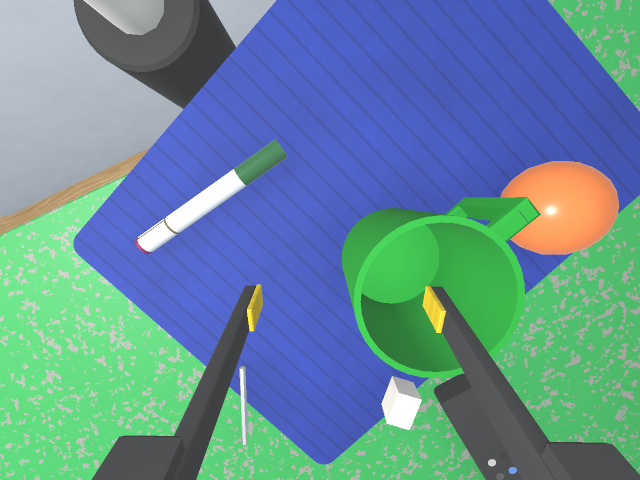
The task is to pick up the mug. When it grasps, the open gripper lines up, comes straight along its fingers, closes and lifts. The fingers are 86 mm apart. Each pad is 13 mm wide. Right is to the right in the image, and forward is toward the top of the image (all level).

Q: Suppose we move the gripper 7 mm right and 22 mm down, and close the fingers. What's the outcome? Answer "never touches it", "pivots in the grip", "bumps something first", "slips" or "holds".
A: holds
